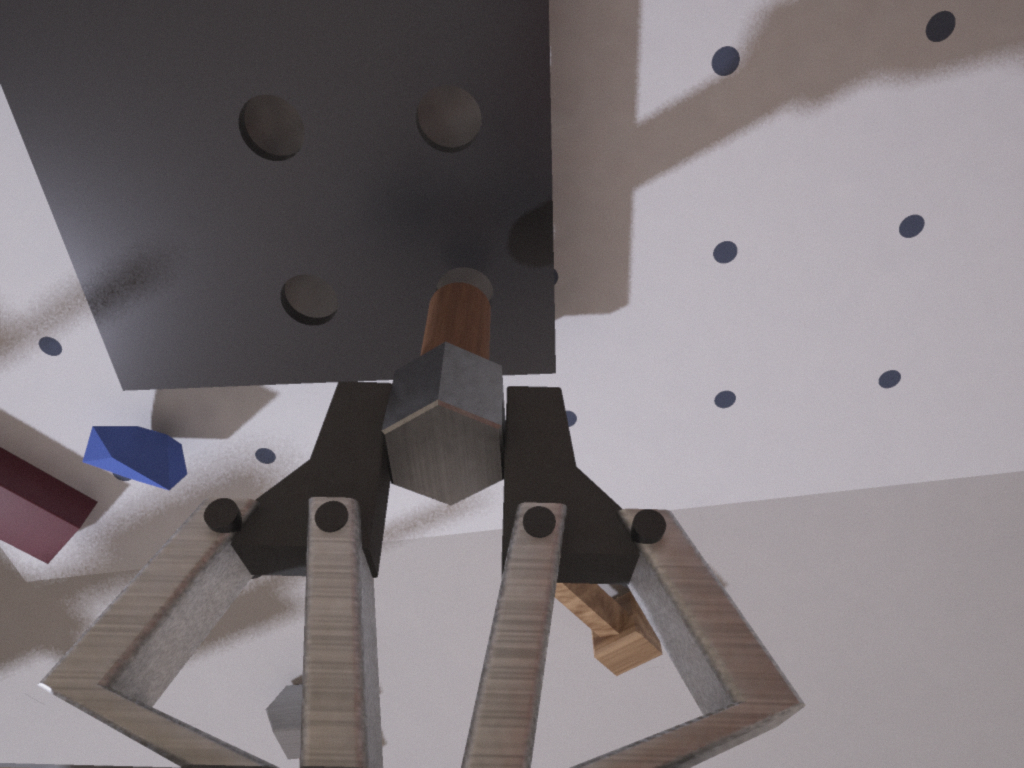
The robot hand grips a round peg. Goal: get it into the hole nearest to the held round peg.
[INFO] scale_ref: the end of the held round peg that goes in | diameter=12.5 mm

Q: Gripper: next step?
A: Shift the round peg 1 mm right and 3 mm farther from the camera. Then slide it straight in.

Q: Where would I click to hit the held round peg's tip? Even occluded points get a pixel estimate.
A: [460, 306]

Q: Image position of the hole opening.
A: [464, 293]

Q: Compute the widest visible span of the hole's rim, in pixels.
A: 58

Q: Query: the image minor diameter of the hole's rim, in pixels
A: 51

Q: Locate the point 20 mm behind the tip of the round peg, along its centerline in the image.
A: [455, 357]

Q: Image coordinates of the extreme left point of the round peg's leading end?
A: [438, 303]

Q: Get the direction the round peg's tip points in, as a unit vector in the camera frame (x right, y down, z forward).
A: [-0.01, -0.55, 0.83]

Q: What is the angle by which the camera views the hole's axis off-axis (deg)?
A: 27

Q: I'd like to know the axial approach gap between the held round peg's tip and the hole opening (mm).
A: 12

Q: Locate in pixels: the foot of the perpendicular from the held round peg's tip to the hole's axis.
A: [461, 319]

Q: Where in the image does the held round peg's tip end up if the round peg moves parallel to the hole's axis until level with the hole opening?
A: [463, 281]

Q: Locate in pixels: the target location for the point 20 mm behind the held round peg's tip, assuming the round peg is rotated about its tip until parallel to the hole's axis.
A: [453, 357]
